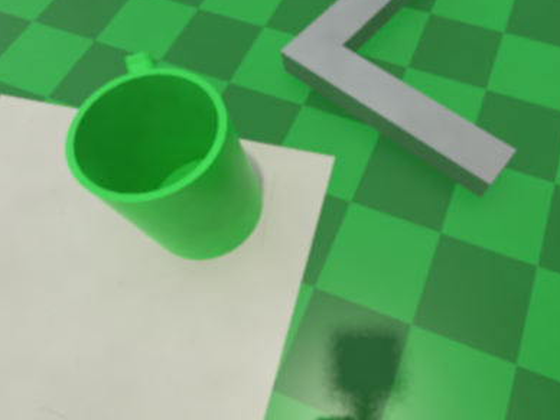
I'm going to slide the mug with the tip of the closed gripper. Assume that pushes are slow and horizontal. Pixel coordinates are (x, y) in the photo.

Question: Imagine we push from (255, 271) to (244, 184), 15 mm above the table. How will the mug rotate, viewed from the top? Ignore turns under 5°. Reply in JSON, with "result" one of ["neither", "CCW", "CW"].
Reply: {"result": "CCW"}
